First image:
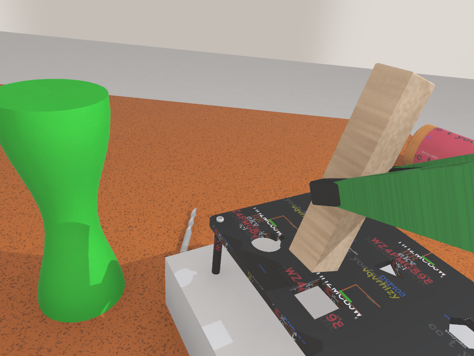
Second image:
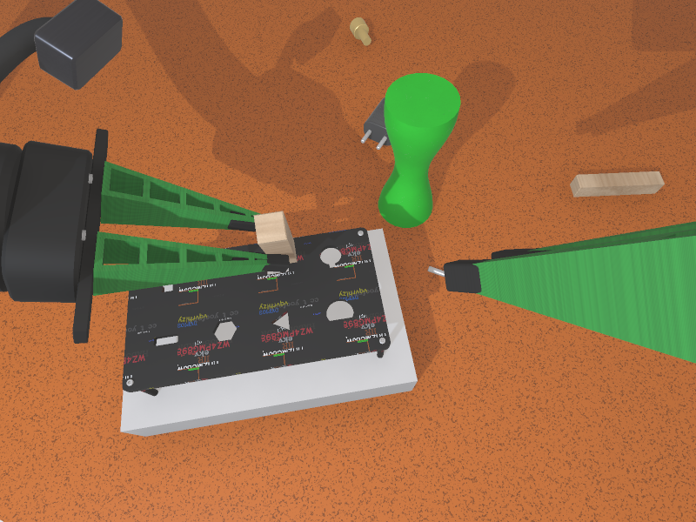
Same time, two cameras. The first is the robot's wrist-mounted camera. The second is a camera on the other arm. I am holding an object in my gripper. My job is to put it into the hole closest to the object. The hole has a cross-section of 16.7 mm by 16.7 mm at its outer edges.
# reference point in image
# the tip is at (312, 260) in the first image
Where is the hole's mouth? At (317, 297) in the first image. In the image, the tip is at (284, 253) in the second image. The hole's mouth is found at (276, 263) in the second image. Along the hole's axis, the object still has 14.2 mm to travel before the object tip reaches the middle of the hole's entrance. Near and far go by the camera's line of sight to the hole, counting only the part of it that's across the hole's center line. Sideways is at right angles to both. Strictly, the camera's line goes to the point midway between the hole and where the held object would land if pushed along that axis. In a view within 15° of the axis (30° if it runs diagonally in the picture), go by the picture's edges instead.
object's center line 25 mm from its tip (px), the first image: (337, 211)
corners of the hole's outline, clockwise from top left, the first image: (290, 290), (319, 279), (344, 305), (314, 318)
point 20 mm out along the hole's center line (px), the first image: (327, 263)
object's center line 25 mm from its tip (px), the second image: (281, 246)
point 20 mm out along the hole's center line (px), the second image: (272, 250)
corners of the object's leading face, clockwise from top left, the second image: (273, 244), (293, 241), (296, 261), (276, 264)
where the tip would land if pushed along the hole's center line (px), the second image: (287, 261)
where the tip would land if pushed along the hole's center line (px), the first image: (306, 284)

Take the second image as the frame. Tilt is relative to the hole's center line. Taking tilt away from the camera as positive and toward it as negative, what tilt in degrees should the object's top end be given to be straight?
+18°

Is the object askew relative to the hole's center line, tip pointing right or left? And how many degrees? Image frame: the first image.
10° left

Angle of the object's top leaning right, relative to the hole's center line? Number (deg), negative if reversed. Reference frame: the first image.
10
